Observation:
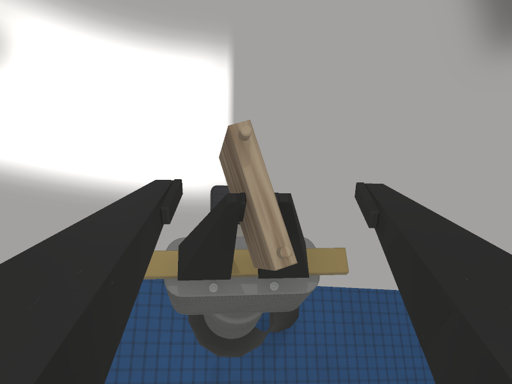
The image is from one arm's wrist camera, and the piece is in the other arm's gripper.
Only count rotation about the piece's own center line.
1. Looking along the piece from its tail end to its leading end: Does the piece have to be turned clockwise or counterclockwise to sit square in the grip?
Counterclockwise

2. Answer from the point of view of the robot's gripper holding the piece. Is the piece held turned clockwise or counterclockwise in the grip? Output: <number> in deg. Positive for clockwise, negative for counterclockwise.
17

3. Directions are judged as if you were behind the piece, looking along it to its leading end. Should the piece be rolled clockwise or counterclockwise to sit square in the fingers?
Counterclockwise
